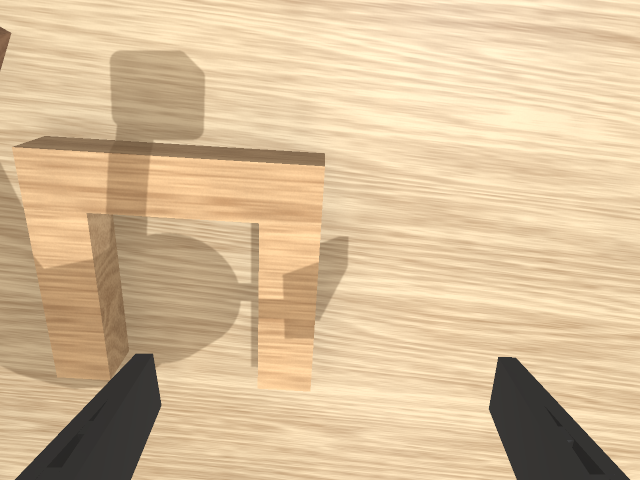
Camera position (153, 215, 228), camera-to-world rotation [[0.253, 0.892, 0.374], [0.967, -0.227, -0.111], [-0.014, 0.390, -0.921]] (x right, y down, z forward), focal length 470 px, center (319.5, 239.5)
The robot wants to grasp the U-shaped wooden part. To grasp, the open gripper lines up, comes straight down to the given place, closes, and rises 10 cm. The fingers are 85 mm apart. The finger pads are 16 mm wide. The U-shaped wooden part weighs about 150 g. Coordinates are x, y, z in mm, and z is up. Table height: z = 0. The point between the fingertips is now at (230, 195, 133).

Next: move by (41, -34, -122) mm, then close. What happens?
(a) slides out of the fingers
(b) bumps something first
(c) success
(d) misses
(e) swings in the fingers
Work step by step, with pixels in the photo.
Open fingertips: (203, 300) and (363, 301)
Their height above the table: 11 mm
Way in: clear.
The fingers overlap it by 15 mm from their tips.
Width at the pads: 29 mm
Once gripped, the pads press on it head-on.
Weight: about 150 g
Center of mass: (183, 250), 61 mm horizontally from the middle of where it's gripped
The pads can hold that.
Answer: c

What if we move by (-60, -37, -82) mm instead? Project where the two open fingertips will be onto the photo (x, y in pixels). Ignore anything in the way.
(78, 129) and (304, 130)

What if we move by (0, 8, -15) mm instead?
(200, 338) and (502, 341)

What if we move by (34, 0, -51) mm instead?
(235, 361) and (459, 363)

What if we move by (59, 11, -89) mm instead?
(290, 347) and (470, 349)
